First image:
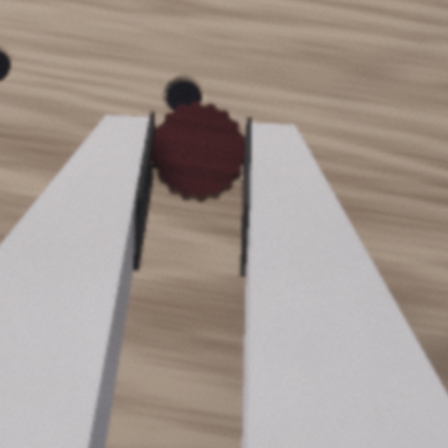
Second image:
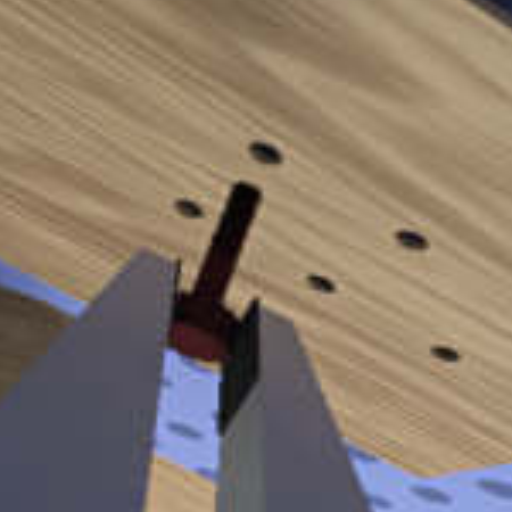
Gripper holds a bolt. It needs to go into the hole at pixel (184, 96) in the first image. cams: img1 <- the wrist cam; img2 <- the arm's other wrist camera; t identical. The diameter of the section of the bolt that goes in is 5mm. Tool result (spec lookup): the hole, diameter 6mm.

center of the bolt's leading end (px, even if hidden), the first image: [200, 179]
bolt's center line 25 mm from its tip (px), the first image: [198, 150]
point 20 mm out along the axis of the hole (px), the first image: [180, 67]
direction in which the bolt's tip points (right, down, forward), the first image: [-0.02, 0.31, 0.95]
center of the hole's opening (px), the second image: [263, 154]
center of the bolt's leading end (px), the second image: [247, 190]
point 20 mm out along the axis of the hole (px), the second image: [225, 254]
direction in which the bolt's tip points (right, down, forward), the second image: [0.32, -0.80, 0.52]
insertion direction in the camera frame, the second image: [0.32, -0.80, 0.52]
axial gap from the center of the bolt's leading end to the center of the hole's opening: 16.3 mm
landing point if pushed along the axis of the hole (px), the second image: [280, 105]
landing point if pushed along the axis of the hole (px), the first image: [201, 195]

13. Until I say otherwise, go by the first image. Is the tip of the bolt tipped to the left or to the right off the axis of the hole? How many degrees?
0°

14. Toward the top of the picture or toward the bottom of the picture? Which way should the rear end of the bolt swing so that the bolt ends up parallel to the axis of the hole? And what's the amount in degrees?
0°

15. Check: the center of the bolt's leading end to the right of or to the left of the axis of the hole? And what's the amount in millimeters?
right, 3.0 mm

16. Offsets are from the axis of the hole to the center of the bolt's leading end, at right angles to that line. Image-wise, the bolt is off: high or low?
Low
